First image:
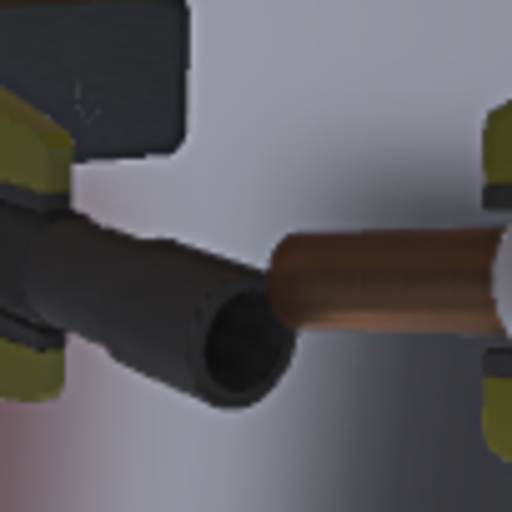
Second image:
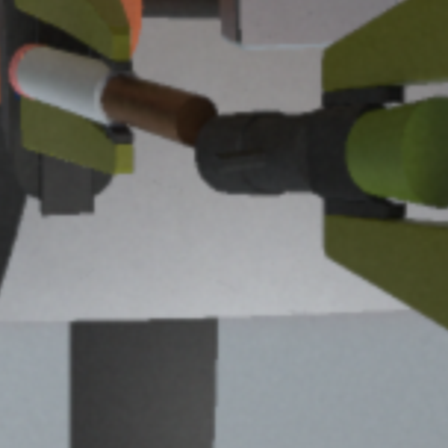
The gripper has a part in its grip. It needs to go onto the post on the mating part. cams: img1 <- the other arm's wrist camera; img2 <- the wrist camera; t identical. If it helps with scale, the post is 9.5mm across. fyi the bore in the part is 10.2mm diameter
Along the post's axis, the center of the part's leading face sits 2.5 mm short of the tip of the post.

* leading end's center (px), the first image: (245, 341)
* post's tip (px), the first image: (298, 280)
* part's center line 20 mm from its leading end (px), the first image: (128, 294)
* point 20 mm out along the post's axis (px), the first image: (159, 281)
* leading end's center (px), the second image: (228, 153)
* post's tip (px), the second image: (197, 121)
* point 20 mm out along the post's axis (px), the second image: (265, 144)
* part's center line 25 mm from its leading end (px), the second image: (301, 153)
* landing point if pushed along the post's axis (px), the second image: (220, 150)
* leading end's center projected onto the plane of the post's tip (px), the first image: (264, 341)
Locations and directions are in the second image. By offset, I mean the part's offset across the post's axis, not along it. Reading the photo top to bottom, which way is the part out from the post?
Toward the bottom
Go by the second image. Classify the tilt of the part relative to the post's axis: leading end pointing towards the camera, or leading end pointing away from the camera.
away
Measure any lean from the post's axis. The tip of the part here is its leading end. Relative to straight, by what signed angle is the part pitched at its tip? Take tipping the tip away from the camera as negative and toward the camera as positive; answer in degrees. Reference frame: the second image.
-11°
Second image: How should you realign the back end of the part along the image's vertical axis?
Tilt it down
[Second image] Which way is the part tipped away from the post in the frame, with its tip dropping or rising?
dropping
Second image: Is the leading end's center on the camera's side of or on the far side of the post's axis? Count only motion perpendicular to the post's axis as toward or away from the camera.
far side
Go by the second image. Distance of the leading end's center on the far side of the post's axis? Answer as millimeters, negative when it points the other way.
+6.8
